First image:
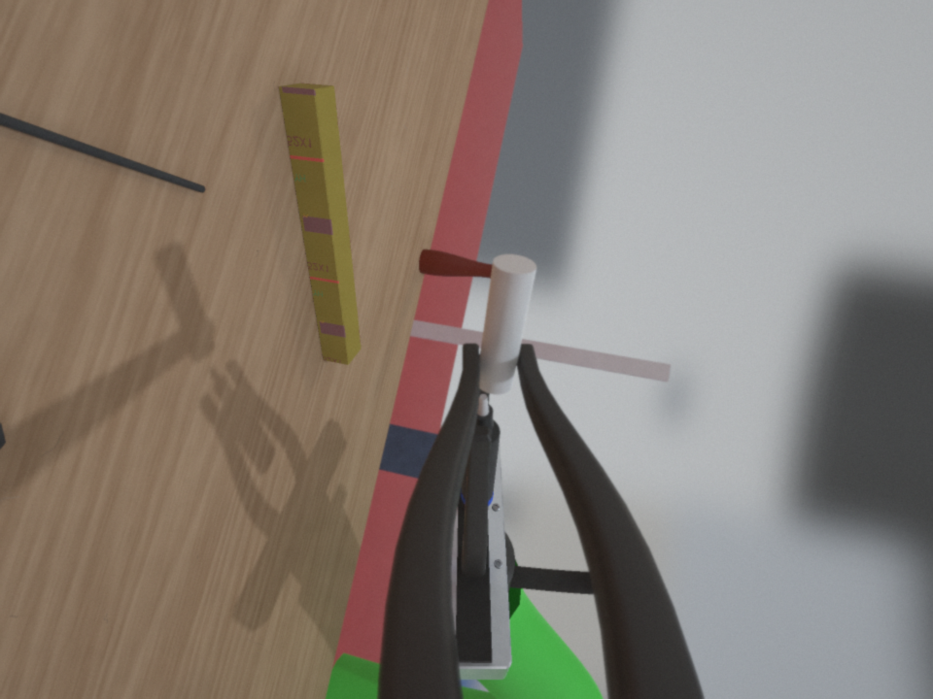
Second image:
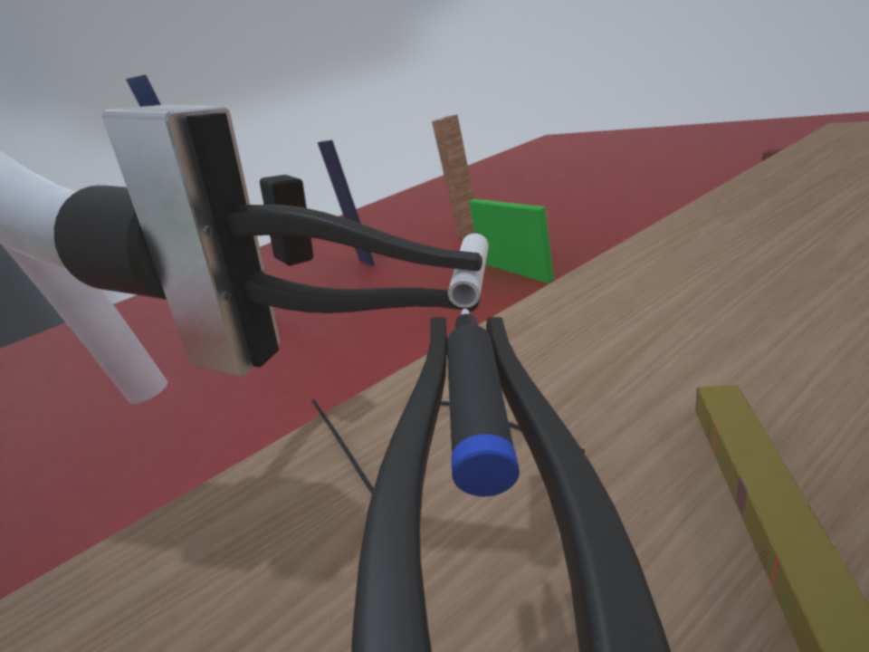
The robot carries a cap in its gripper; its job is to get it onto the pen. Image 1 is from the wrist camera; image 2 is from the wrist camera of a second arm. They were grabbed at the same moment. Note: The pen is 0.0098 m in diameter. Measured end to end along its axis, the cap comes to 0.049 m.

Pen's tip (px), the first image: (483, 396)
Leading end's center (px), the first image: (494, 382)
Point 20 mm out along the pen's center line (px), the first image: (485, 362)
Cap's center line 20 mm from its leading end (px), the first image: (501, 339)
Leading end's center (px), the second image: (463, 294)
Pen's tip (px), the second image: (465, 311)
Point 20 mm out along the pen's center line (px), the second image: (462, 290)
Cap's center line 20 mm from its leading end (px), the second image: (468, 272)
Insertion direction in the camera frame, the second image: [0.00, 0.51, -0.86]
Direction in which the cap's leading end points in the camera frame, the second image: [-0.17, 0.57, -0.80]
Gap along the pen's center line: 9 mm
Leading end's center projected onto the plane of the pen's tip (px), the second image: (465, 304)
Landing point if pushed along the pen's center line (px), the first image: (492, 397)
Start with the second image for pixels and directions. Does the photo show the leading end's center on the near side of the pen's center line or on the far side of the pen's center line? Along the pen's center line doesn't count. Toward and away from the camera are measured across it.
Near side
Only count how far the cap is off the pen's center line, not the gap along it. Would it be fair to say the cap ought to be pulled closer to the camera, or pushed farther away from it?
pushed
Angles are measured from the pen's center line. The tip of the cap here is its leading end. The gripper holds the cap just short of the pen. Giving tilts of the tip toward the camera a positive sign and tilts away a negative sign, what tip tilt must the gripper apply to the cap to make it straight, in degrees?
+3.3°
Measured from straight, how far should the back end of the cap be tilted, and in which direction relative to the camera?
3.3°, away from the camera
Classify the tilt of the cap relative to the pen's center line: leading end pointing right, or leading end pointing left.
Left
